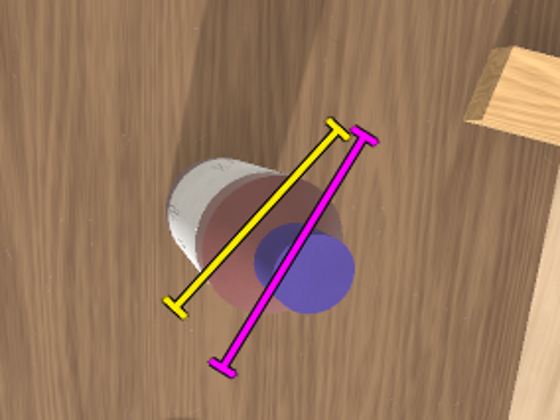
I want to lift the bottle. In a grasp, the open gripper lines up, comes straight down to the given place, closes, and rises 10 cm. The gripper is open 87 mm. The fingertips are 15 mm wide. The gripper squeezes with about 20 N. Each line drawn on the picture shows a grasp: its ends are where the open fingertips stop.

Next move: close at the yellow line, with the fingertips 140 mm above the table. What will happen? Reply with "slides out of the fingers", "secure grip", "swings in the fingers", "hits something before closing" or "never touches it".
slides out of the fingers
